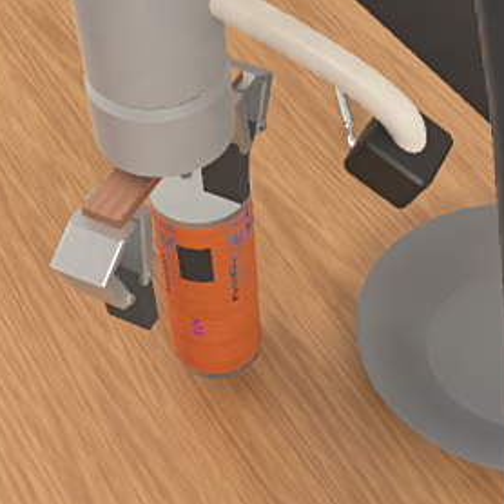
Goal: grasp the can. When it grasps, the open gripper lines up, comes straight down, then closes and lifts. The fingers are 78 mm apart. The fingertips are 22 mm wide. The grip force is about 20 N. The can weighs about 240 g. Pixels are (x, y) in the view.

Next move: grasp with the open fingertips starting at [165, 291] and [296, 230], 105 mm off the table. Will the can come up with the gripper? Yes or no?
No
